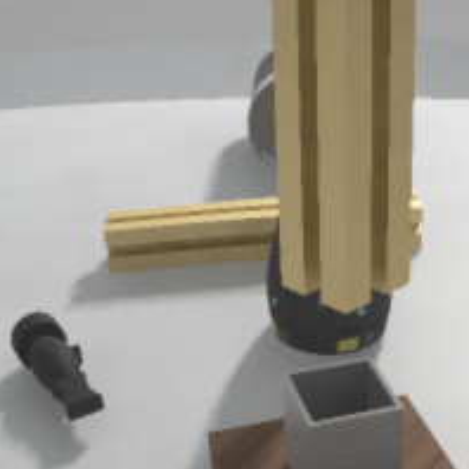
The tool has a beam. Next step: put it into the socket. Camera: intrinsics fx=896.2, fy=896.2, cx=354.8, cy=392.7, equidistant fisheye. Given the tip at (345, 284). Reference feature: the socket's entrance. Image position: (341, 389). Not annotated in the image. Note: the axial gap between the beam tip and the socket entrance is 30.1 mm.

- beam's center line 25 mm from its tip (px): (344, 177)
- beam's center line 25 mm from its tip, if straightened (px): (345, 179)
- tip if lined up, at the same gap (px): (341, 279)
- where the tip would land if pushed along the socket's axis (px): (345, 395)

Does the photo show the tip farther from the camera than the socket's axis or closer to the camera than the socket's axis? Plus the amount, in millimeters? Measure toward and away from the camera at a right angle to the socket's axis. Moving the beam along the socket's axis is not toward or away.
2.3 mm closer

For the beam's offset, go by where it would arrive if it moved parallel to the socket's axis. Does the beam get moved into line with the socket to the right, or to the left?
left

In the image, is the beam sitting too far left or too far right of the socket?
Right

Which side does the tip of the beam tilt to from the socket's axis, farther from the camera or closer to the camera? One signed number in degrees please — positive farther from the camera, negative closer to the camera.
-2

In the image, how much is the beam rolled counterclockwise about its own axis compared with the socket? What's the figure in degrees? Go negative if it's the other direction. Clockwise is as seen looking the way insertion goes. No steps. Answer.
27

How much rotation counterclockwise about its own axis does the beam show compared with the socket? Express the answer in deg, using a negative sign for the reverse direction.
27
